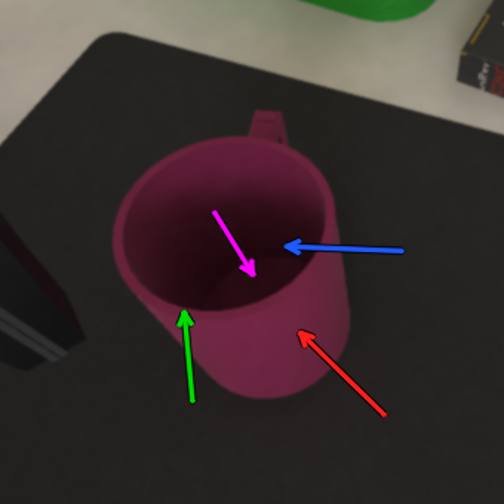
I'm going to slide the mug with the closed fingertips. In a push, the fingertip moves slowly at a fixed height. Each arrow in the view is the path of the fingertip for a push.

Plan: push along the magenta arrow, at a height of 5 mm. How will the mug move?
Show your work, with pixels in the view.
The push goes from (214, 212) to (252, 274).
In the view, it goes mostly down.
The center of mass is at (259, 274). Projected to the push's height, it's at (273, 307).
The push's line passes through the center of mass.
Pushing down, through the center of mass, slides it with almost no turn.
Answer: It slides along with almost no turn.
